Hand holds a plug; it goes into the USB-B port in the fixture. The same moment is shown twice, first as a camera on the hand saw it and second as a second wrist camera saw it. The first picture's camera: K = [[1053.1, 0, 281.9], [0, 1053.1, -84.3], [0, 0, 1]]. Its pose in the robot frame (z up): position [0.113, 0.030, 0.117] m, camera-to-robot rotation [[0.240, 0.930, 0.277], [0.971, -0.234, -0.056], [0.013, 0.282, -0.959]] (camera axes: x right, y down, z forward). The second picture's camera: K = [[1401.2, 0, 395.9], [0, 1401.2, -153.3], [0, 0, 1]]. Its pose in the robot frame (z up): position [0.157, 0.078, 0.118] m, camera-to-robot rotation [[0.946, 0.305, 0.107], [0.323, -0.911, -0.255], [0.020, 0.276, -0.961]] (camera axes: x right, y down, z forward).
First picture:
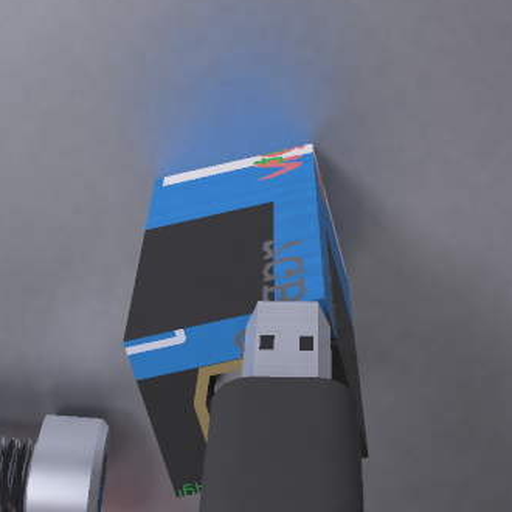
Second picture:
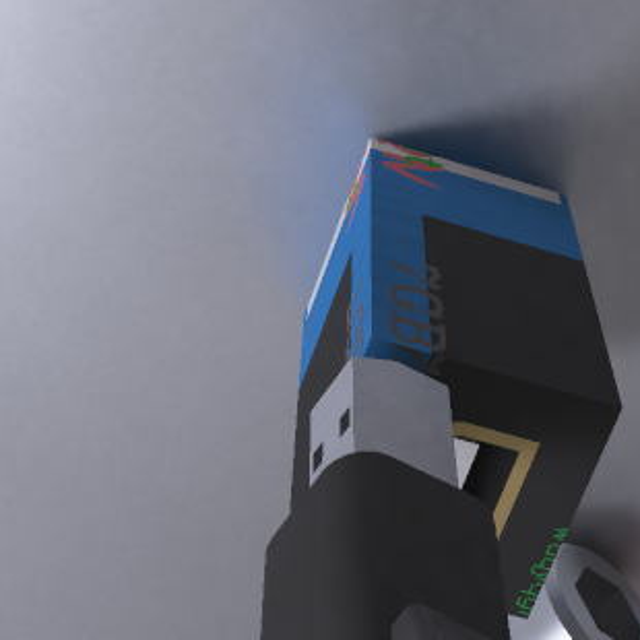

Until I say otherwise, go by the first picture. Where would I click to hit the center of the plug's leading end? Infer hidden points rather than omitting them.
(288, 331)
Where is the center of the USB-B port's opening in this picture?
(248, 400)
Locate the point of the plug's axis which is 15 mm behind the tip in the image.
(284, 459)
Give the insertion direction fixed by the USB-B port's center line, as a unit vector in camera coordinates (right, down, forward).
[-0.01, -0.28, 0.96]
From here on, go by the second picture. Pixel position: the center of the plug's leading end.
(375, 402)
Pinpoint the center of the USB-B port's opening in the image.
(452, 483)
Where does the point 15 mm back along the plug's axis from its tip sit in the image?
(381, 574)
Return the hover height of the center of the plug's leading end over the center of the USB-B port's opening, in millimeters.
1.6 mm
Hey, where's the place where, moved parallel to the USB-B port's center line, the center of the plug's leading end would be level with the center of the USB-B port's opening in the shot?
(374, 388)
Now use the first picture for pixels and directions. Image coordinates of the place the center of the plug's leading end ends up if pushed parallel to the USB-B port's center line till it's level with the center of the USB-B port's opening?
(288, 320)
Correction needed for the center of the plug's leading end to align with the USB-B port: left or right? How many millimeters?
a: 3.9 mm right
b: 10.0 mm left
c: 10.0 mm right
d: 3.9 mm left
d
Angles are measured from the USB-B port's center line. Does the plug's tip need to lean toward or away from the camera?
It needs to lean away from the camera.
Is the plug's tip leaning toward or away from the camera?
It's leaning toward the camera.
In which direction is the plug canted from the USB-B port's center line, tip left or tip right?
right
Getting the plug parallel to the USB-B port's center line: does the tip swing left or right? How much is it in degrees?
left, 2.3 degrees
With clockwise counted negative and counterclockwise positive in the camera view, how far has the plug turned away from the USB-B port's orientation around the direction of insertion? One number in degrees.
-13.4°
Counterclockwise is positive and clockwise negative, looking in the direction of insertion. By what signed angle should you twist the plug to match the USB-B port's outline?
+13.4°
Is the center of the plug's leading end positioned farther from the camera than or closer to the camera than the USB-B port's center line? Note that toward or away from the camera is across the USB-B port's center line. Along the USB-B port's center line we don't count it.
closer
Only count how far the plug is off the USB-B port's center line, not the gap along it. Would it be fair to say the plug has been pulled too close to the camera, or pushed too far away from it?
pulled
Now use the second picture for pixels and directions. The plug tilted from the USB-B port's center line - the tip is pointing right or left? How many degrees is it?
left, 1.0 degrees
